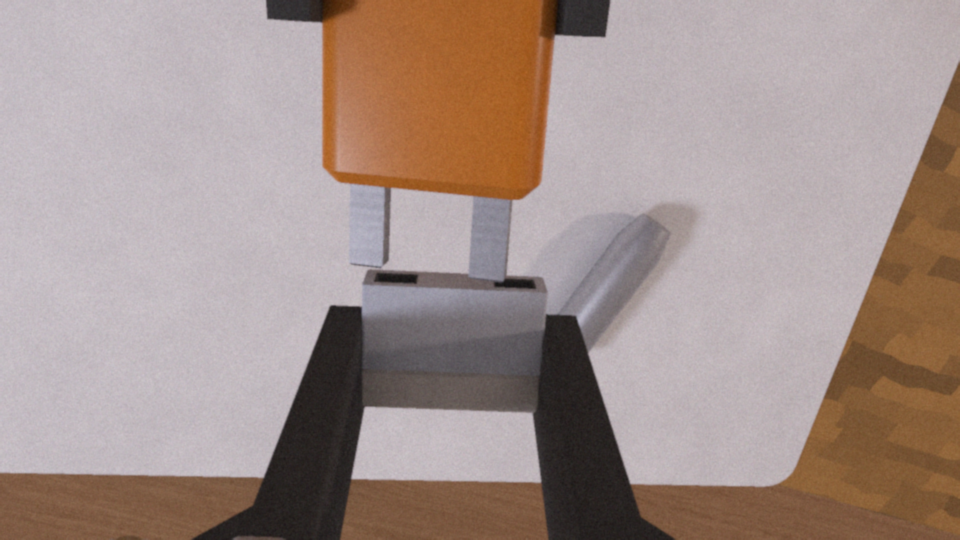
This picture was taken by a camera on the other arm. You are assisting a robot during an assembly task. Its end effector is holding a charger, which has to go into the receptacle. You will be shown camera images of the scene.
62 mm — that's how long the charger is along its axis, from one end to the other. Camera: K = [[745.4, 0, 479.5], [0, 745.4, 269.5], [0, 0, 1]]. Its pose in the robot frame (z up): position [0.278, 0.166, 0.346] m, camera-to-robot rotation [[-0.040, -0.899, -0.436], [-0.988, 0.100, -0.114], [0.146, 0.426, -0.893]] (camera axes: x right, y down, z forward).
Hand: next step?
Twist the charger 12 degrees counterclockwise, as seen from its rear end. Move the charger 5.2 mm right and 3.6 mm farther from the camera. Then push it straight in.
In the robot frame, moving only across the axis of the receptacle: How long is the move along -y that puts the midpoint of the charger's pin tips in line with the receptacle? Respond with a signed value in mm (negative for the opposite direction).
5.5
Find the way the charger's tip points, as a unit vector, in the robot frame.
[-0.98, 0.12, 0.13]
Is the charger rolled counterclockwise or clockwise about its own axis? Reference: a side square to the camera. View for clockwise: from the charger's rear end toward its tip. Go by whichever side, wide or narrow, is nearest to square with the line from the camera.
clockwise
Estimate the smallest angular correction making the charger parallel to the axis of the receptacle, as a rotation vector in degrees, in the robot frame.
[0, 0, 0]
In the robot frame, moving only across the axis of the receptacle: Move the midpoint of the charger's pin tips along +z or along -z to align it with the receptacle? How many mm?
2.9 mm -z
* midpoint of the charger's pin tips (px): [427, 271]
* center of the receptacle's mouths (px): [455, 280]
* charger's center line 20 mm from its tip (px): [432, 160]
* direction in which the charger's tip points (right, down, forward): [-0.06, 0.95, 0.30]
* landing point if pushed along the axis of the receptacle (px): [427, 285]
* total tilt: 0 degrees
